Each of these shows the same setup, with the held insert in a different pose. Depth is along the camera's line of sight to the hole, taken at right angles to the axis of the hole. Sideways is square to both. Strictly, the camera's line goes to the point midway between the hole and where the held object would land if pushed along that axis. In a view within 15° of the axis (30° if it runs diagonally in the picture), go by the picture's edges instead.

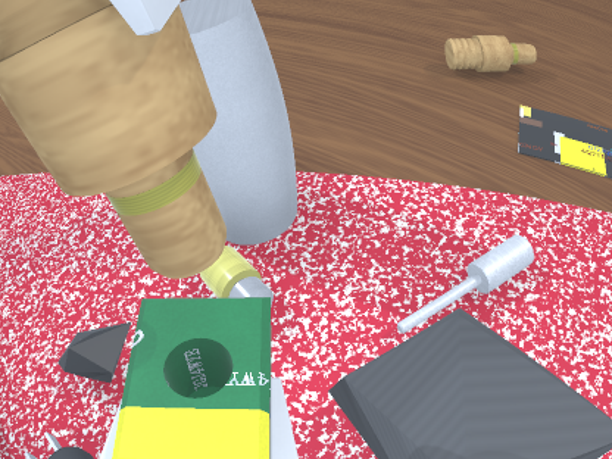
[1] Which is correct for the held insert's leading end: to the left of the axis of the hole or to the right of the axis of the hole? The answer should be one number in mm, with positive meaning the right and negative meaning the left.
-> 3.7

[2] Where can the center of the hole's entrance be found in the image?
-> (197, 367)

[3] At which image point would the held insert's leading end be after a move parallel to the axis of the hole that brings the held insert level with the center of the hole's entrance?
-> (209, 344)

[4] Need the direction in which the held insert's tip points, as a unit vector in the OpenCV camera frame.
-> [0.28, 0.62, 0.74]

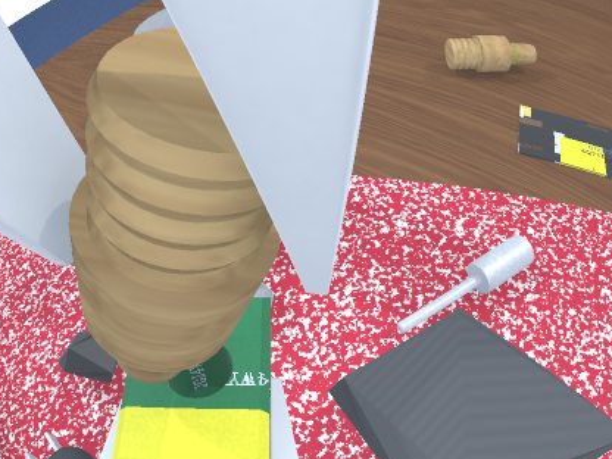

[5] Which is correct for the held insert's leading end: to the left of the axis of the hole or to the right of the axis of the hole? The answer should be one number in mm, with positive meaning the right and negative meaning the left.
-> -8.7

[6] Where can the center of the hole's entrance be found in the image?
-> (197, 367)

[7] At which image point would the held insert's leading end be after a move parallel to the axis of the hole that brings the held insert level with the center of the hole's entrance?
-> (158, 371)

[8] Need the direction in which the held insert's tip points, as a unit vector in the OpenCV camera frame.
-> [-0.28, 0.44, 0.86]

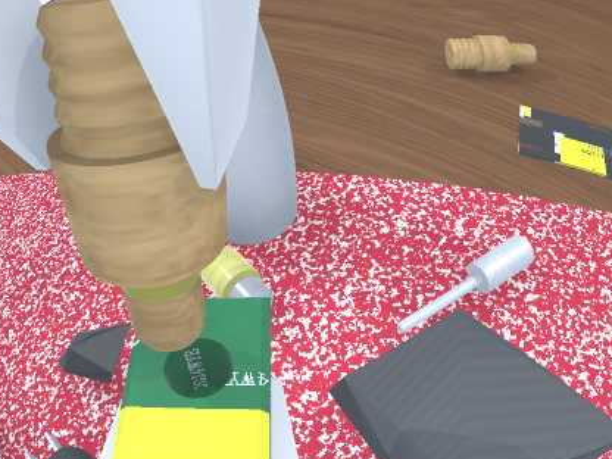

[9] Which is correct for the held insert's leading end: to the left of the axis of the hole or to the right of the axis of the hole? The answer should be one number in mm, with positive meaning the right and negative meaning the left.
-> -3.3

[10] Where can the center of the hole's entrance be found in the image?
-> (197, 367)

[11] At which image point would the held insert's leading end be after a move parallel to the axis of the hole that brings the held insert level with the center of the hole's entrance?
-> (178, 353)

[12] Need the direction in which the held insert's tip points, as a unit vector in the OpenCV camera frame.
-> [0.00, 0.68, 0.73]

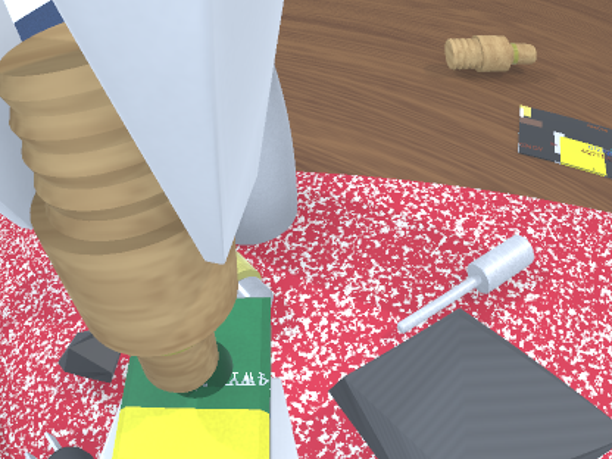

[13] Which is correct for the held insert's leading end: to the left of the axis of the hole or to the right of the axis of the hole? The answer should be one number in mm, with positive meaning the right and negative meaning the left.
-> -3.1

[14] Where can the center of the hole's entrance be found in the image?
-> (197, 367)

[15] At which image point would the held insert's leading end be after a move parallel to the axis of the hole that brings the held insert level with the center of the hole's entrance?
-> (188, 383)

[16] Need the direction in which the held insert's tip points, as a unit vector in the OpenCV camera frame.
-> [0.03, 0.59, 0.81]

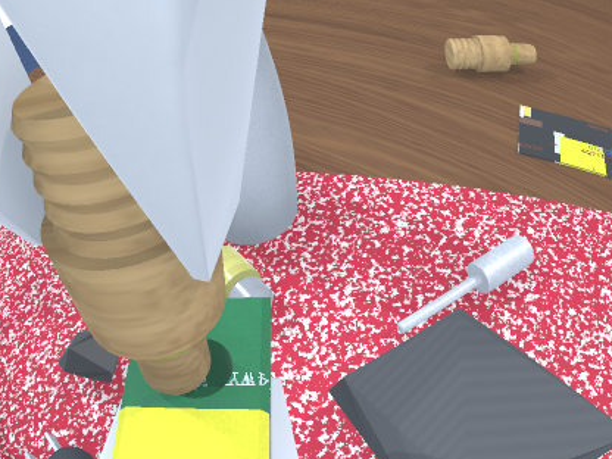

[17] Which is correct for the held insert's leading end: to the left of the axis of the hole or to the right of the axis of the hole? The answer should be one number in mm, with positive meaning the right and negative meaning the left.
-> -4.4

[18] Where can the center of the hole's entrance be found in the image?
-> (197, 367)

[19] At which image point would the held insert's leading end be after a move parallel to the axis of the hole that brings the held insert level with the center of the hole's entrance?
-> (178, 370)

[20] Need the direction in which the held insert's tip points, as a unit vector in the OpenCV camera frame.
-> [0.04, 0.61, 0.79]

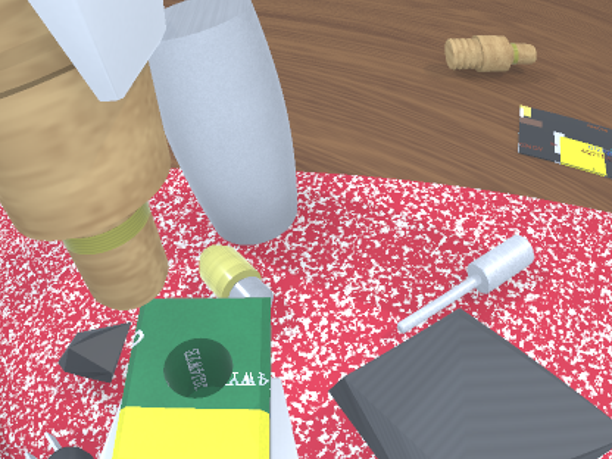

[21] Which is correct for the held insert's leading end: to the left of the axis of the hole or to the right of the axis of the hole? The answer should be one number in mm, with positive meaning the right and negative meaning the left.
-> -7.5

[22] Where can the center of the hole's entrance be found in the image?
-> (197, 367)

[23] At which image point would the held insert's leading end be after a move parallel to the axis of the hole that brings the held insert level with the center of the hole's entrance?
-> (159, 355)

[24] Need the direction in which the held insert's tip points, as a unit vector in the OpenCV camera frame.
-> [0.11, 0.60, 0.80]

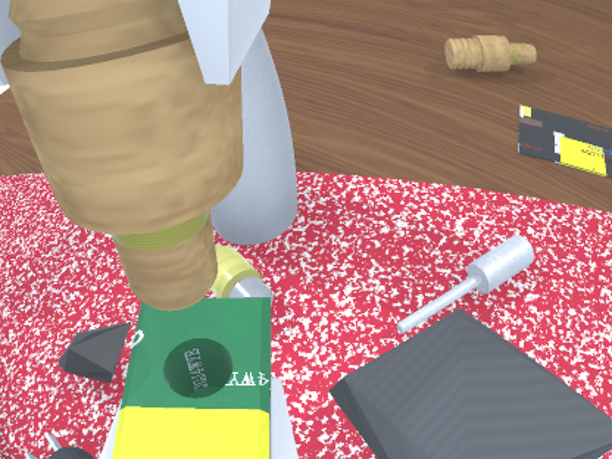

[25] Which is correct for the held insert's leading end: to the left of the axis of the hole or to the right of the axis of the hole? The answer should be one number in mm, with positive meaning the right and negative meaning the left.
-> 0.0

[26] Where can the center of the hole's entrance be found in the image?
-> (197, 367)

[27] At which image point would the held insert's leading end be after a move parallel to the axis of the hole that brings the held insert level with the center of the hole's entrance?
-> (197, 367)

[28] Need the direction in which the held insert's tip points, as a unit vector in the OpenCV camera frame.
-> [0.03, 0.58, 0.81]
